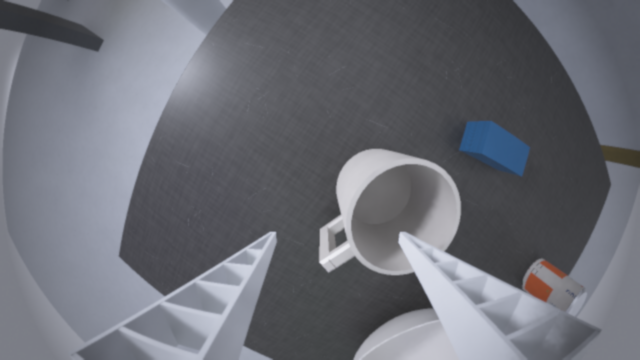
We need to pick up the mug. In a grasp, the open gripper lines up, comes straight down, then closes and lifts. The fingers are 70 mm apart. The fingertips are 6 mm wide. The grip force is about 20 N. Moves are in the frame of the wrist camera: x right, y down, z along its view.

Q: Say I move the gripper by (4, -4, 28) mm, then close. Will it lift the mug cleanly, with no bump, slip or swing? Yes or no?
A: Yes

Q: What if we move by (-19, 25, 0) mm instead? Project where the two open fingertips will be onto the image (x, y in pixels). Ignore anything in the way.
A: (246, 275) and (365, 279)

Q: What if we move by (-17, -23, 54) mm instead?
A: (267, 191) and (356, 192)

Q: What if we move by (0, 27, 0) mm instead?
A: (278, 281) and (396, 280)

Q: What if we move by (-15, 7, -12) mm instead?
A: (244, 254) and (378, 257)

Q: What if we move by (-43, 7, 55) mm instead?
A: (237, 227) and (322, 230)

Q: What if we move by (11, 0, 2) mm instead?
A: (295, 236) and (414, 235)

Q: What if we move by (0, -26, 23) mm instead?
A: (281, 189) and (389, 190)

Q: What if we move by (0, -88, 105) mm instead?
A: (295, 125) and (364, 126)
